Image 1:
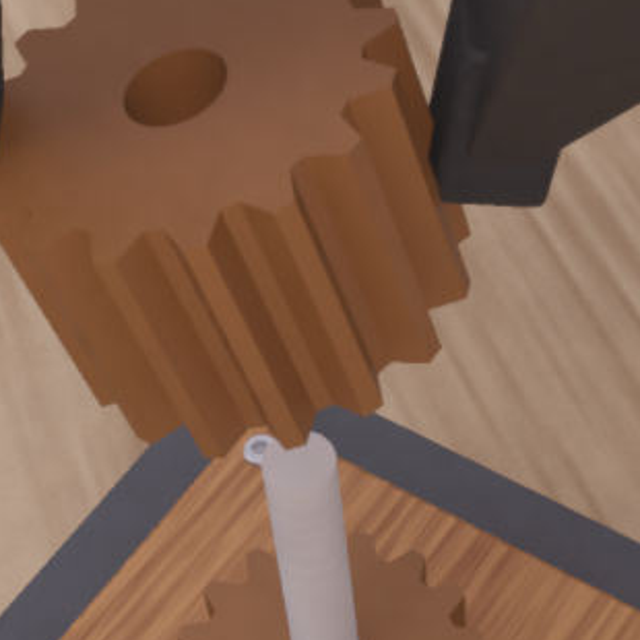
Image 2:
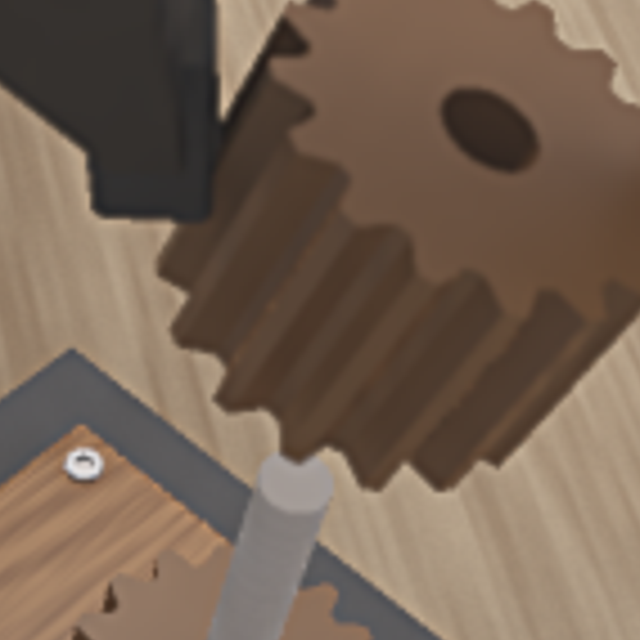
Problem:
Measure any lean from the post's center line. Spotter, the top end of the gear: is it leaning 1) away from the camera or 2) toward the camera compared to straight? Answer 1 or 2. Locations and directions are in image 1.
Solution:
1
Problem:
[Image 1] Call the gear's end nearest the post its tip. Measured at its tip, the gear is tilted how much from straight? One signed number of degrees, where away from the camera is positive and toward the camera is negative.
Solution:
-2°
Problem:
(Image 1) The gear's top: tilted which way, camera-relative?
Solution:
Away from the camera.
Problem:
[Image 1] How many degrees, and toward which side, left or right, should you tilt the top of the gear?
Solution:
12 degrees, right
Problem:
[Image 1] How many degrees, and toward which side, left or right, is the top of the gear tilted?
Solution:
12 degrees, left
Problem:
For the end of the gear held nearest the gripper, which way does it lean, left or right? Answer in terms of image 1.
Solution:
left
